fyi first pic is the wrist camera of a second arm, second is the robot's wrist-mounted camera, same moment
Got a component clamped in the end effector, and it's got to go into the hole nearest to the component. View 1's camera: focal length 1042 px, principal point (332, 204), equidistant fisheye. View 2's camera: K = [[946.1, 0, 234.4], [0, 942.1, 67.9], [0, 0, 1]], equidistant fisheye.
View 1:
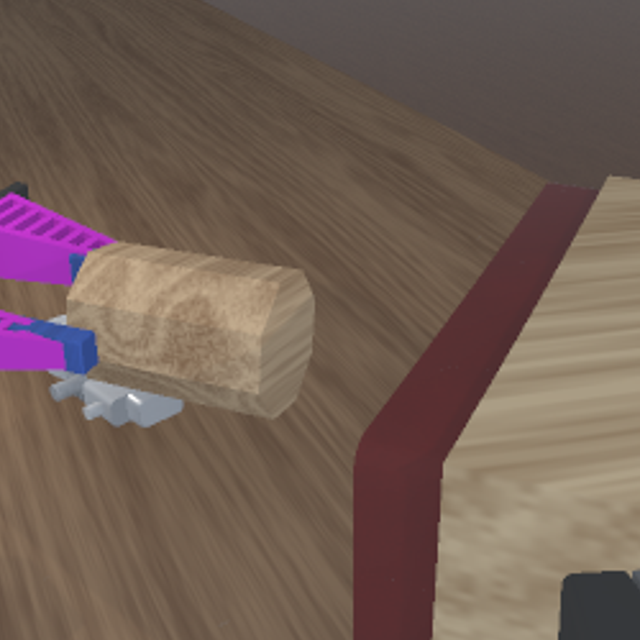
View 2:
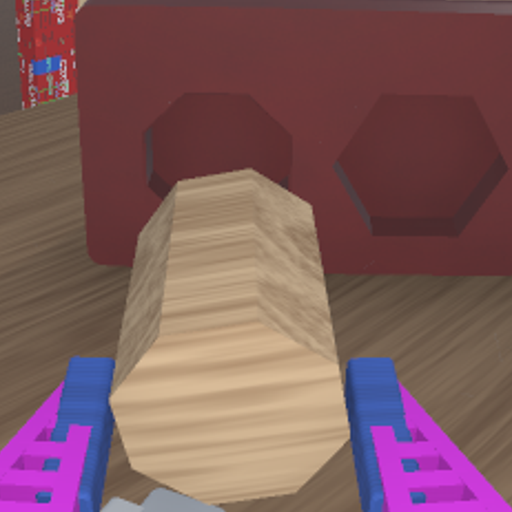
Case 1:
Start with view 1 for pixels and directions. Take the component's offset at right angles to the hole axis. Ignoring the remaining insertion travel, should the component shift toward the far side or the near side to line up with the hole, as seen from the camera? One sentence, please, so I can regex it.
It should shift toward the far side.
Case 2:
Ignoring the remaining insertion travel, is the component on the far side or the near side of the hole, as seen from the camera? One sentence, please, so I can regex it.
It is on the near side.
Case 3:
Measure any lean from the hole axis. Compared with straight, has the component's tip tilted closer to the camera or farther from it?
Farther from the camera.
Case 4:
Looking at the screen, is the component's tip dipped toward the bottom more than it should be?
No
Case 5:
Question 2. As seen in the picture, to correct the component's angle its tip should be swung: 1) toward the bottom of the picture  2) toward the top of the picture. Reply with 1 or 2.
1
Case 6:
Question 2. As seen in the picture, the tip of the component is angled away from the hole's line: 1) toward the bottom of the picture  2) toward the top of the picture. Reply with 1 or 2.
2
